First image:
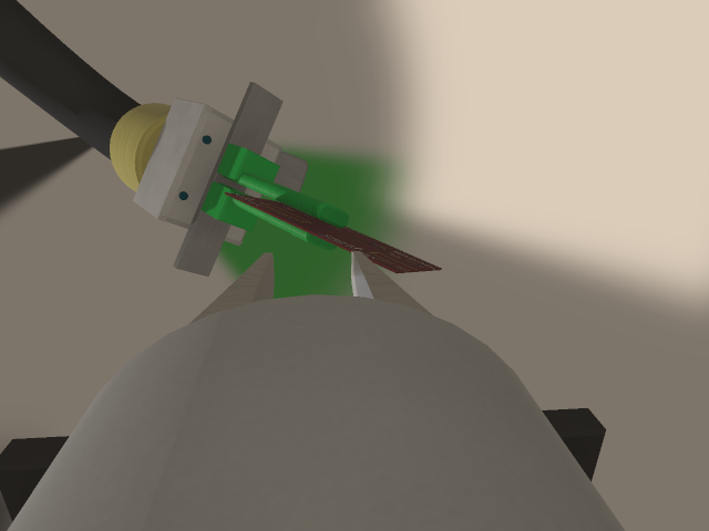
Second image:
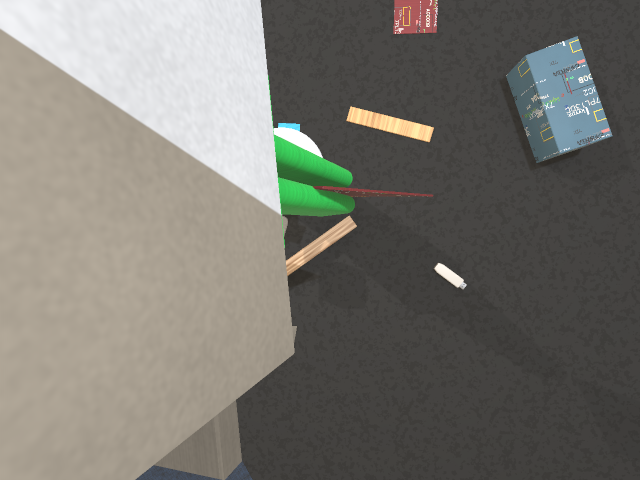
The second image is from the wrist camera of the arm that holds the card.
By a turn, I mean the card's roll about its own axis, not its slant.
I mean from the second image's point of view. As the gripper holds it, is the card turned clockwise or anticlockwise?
clockwise
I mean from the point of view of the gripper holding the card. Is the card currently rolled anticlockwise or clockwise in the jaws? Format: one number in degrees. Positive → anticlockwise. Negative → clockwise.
-8
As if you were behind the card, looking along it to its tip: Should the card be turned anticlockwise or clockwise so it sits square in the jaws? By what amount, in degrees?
anticlockwise, 8°
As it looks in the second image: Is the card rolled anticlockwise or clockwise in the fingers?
clockwise
